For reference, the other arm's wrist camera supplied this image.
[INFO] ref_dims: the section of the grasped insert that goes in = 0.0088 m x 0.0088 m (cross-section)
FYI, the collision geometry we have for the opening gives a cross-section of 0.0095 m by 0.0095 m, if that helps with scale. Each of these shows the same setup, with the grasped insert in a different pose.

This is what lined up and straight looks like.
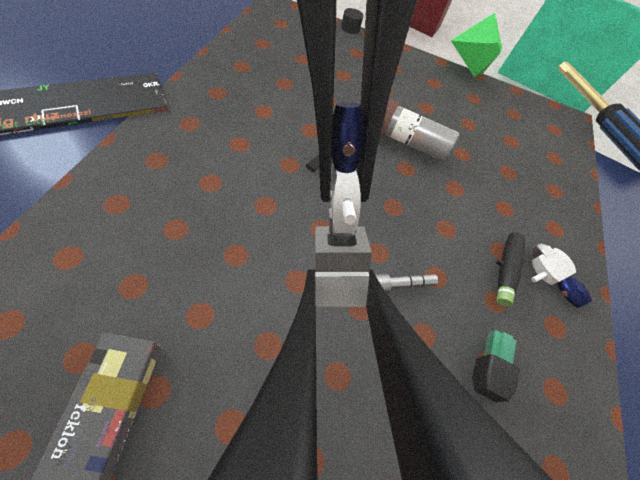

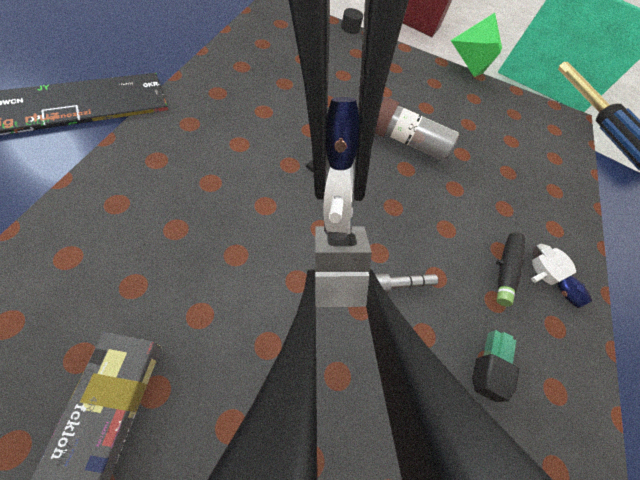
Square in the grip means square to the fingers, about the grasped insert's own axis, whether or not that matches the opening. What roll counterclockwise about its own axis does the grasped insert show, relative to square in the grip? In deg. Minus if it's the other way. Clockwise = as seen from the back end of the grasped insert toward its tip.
-3

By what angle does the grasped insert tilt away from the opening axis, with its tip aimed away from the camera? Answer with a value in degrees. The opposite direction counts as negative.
0

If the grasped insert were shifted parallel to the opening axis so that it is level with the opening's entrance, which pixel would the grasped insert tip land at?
(337, 242)

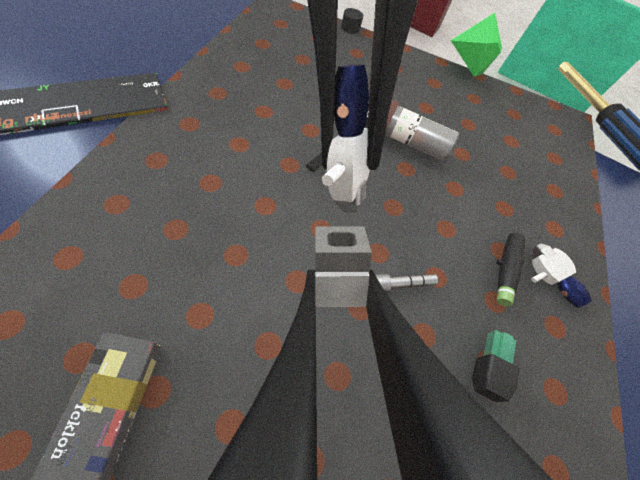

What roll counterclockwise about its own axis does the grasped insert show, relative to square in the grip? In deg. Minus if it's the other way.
-22

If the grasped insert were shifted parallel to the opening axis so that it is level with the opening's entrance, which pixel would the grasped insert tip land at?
(348, 235)

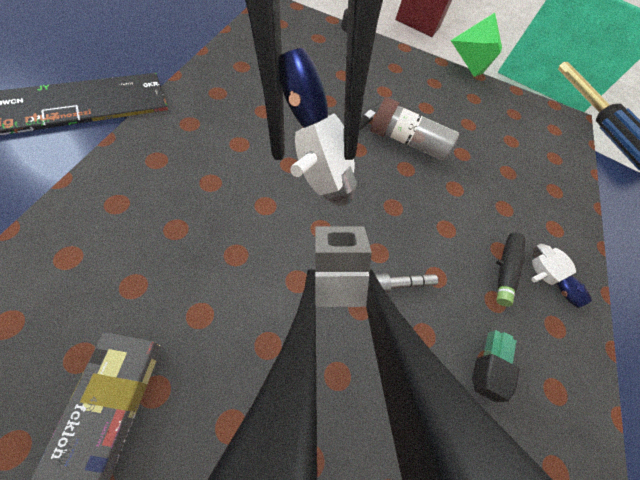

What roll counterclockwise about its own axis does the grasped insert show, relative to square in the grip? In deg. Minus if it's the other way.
-23

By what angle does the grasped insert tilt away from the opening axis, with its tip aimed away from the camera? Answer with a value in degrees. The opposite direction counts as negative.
-5

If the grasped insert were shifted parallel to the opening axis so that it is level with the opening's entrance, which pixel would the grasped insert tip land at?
(342, 245)

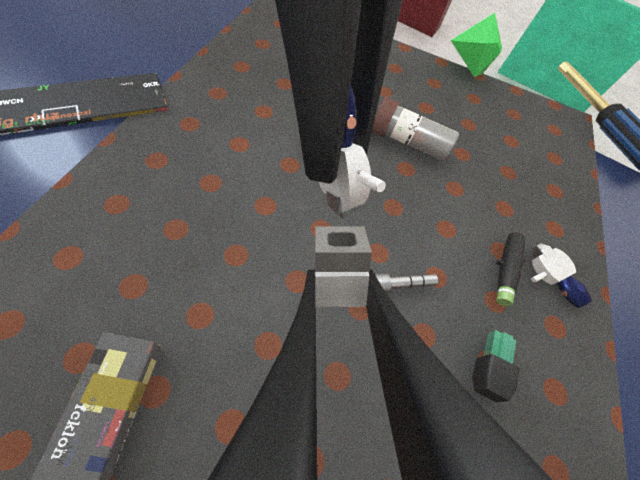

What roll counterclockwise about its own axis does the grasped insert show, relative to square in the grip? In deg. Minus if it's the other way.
-26

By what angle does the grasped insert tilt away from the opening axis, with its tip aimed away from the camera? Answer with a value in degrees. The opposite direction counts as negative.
4

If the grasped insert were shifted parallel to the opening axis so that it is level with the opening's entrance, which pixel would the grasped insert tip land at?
(343, 231)

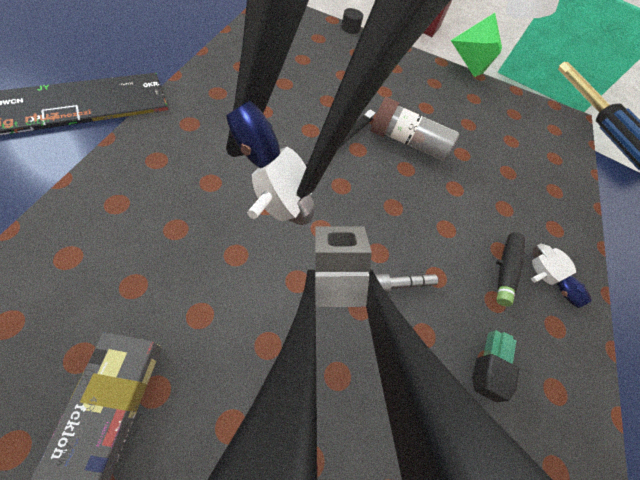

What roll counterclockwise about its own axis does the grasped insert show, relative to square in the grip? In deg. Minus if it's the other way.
12

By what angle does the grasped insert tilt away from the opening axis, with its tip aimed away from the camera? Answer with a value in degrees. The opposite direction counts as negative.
1

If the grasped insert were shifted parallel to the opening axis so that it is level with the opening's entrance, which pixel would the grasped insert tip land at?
(307, 228)

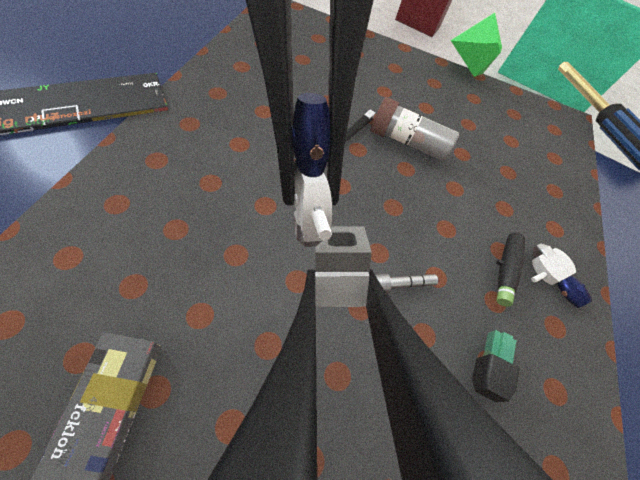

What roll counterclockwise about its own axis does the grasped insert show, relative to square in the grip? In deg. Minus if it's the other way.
10

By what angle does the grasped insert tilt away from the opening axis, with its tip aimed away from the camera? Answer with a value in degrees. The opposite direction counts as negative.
6

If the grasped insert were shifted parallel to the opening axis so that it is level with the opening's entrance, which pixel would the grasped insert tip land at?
(309, 252)

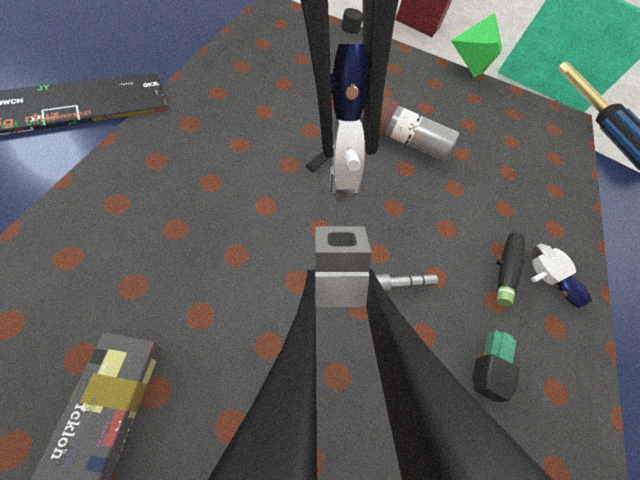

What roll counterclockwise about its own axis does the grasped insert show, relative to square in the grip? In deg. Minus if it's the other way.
0

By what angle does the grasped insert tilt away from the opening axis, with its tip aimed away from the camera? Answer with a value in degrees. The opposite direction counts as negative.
0

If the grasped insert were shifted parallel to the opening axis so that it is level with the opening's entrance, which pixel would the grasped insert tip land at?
(341, 238)
